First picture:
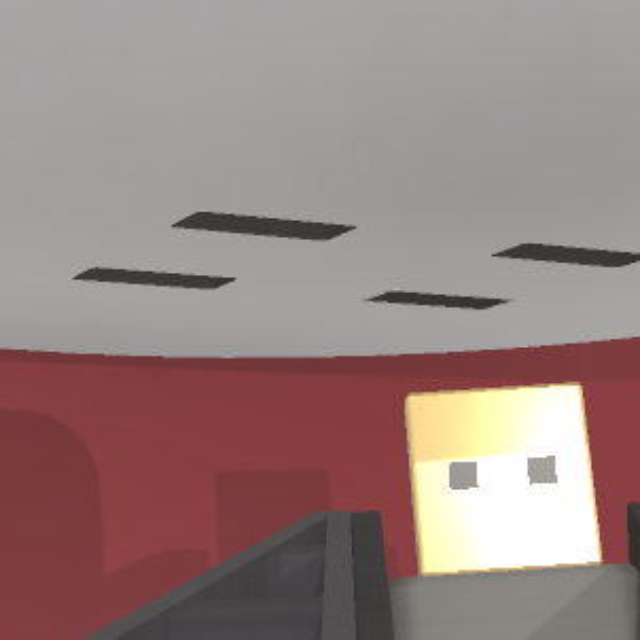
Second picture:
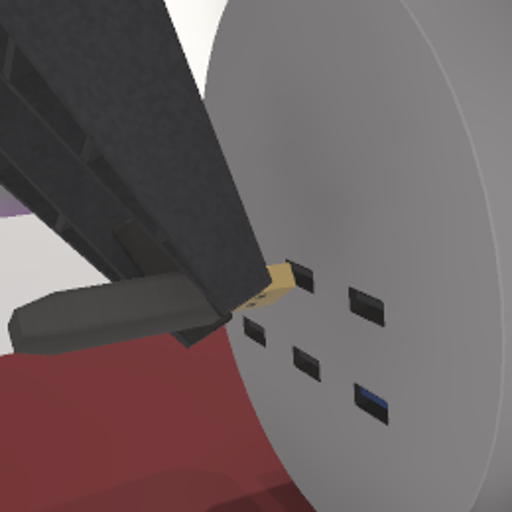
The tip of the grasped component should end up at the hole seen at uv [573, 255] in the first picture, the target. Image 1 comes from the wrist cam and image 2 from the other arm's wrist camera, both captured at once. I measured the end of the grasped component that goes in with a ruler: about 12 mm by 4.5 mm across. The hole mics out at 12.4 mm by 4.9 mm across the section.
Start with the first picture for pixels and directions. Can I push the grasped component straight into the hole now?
No. Swing the grasped component's tail end 2° to the left, pivoting on its tip. Turn it 30° clockwise, as seen from its tail end. Move the grasped component 6.7 mm to the right and 9.8 mm further from the camera. Then slide it straight in.
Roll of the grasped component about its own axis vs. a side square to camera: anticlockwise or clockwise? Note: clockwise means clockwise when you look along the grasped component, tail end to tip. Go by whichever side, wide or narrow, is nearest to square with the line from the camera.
Clockwise
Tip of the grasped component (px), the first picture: (491,392)
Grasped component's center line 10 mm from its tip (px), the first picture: (506,541)
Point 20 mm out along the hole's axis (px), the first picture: (596,526)
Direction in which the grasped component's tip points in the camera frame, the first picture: [-0.06, -0.94, 0.33]
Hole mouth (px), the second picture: (366,306)
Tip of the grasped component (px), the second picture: (281,283)
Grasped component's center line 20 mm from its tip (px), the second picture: (178,302)
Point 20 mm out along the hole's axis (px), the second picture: (265,329)
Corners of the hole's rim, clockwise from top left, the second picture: (348,285), (383,301), (384,328), (349,311)
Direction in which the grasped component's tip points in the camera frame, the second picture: [0.85, -0.22, 0.47]
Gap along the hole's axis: 11.3 mm
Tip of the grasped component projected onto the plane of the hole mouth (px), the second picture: (334,272)
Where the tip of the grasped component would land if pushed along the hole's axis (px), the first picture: (480,233)
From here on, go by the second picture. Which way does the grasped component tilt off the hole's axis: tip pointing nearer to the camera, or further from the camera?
Further
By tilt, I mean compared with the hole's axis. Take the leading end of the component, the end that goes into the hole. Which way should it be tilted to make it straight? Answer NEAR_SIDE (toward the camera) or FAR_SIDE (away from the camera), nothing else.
NEAR_SIDE
